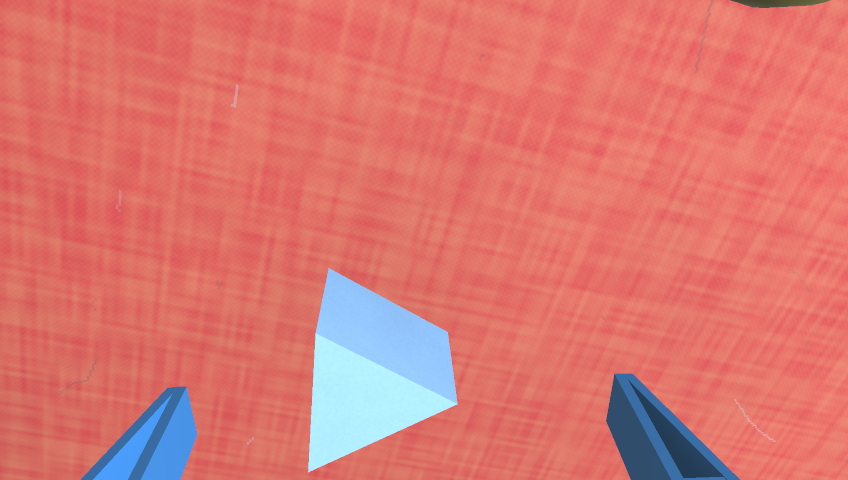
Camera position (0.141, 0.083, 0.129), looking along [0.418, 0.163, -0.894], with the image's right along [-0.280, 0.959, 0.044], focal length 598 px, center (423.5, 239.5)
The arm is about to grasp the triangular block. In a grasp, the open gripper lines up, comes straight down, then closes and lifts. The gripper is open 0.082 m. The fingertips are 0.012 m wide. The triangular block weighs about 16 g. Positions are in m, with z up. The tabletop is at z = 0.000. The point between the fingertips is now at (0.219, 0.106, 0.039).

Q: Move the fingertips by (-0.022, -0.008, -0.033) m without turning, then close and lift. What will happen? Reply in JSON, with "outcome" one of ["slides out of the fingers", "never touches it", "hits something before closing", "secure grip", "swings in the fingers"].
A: {"outcome": "never touches it"}

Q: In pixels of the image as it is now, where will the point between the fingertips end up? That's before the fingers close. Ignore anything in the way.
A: (395, 224)

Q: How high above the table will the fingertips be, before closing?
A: 0.006 m
